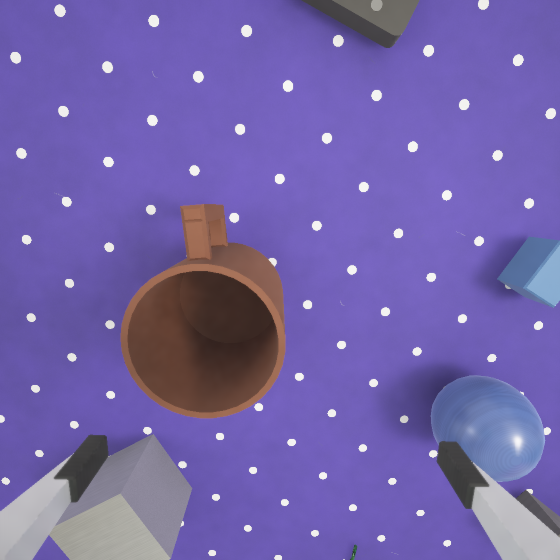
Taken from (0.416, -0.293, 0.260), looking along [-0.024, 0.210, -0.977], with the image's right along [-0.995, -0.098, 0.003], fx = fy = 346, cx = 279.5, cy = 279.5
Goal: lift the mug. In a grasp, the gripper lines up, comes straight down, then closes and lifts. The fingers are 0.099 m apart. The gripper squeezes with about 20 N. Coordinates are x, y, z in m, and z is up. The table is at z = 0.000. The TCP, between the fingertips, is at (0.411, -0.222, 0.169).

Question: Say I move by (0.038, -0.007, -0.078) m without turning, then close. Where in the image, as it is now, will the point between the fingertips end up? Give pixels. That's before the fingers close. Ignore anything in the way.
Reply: (202, 325)

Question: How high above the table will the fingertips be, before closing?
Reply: 0.091 m

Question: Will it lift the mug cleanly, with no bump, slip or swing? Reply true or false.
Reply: true

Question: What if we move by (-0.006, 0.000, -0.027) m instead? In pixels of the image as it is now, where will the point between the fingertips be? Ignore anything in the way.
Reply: (290, 400)

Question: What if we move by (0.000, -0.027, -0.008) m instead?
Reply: (281, 353)
